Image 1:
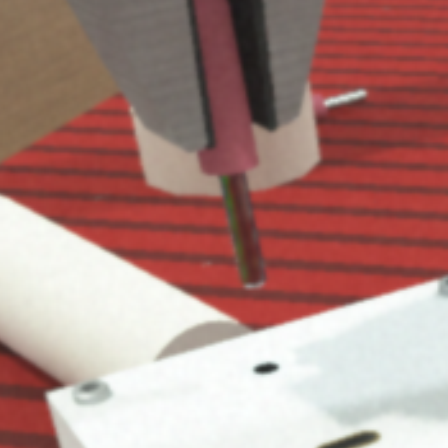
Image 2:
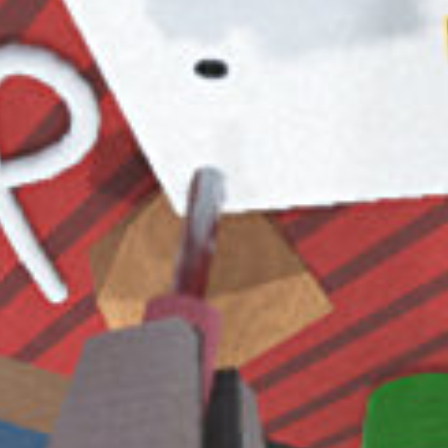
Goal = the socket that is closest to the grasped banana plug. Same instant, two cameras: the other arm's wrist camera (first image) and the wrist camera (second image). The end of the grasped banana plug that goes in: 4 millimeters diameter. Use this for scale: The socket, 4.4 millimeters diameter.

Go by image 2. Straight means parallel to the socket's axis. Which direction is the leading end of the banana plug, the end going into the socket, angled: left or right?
right
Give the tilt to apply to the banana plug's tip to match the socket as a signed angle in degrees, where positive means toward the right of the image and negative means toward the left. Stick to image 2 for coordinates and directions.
-5°
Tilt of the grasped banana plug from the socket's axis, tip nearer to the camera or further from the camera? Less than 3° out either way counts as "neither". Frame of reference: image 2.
neither
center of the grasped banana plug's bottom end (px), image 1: (254, 284)
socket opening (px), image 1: (266, 368)
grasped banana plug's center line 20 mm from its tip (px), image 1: (227, 153)
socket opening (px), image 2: (211, 69)
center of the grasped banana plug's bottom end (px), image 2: (210, 171)
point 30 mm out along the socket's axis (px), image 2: (191, 291)
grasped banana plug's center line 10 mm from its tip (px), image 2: (195, 248)
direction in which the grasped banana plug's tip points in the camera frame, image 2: [0.17, -0.90, 0.40]
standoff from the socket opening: 15 mm
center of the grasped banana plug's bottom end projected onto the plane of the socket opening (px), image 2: (219, 67)
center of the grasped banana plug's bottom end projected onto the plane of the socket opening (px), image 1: (269, 370)
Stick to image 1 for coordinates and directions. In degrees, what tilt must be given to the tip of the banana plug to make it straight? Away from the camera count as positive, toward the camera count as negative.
+5°
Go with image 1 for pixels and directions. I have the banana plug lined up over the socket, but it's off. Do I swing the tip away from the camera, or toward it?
Away from the camera.
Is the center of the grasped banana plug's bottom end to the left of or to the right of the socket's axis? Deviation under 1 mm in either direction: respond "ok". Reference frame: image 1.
ok
